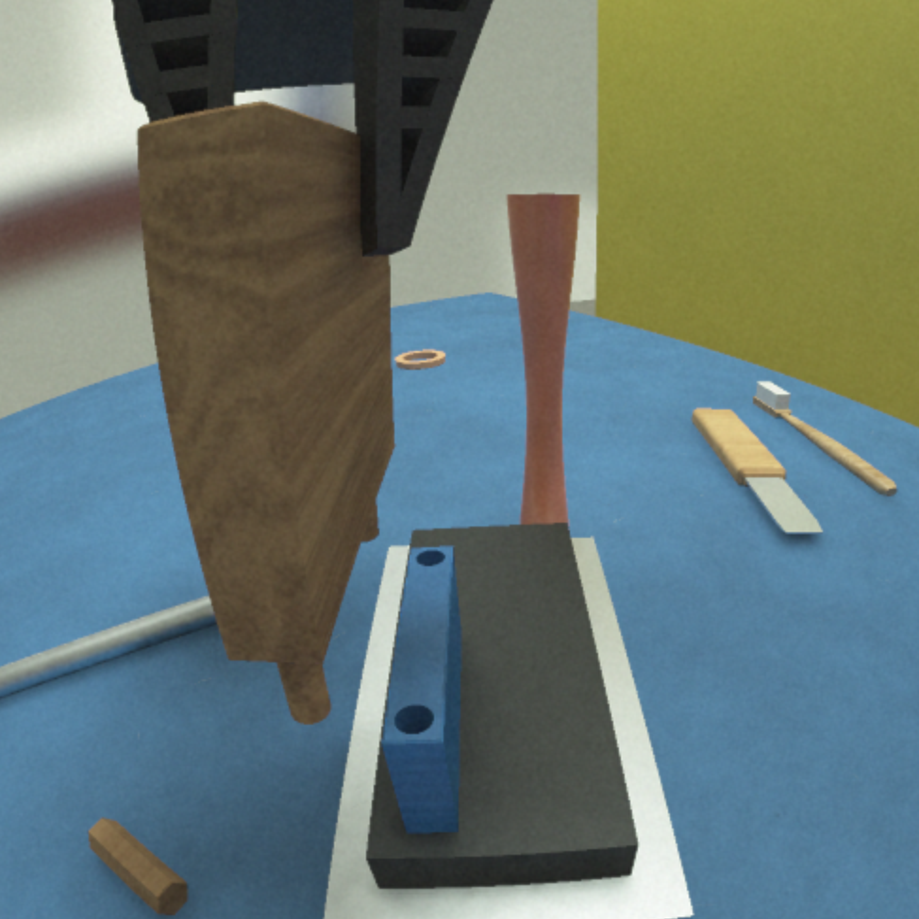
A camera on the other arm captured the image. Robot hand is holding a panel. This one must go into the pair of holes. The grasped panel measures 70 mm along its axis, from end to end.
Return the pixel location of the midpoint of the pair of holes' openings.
x=422, y=626
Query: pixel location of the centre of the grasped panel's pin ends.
x=341, y=609
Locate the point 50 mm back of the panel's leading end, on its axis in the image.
x=308, y=290
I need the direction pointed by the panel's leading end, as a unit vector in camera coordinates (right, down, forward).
[-0.05, 0.81, 0.59]
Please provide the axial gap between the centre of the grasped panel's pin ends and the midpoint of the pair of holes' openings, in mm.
11.0 mm
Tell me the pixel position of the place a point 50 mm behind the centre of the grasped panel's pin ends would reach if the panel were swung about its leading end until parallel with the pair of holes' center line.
x=284, y=292
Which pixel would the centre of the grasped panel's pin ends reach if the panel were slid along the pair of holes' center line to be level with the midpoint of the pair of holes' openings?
x=353, y=660
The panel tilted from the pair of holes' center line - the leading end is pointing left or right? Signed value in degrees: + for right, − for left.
-4
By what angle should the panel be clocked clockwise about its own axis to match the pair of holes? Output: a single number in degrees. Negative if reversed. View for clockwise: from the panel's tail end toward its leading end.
-1
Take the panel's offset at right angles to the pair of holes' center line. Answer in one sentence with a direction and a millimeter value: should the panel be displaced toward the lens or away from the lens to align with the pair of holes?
It should be displaced 5.6 mm away from the lens.
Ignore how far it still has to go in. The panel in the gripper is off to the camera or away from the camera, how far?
To the camera, 5.6 mm.
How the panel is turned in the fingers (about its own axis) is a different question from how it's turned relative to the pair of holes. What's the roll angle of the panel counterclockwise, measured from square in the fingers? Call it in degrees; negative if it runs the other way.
-22
